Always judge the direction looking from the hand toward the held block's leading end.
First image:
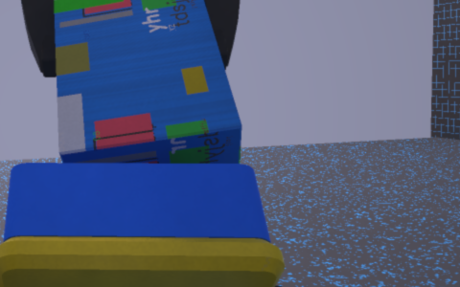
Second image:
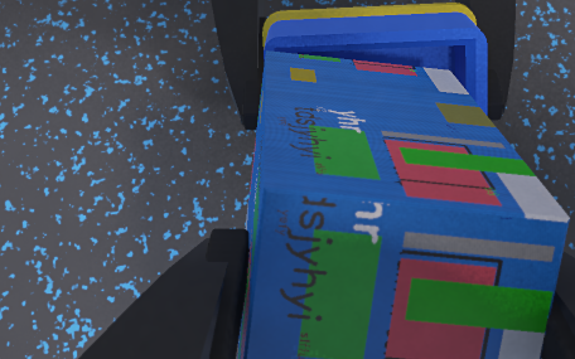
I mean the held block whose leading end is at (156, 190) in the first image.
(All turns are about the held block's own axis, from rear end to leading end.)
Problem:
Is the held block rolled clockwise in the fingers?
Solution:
Yes
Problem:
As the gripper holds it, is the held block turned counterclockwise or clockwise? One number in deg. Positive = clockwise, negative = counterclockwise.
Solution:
7
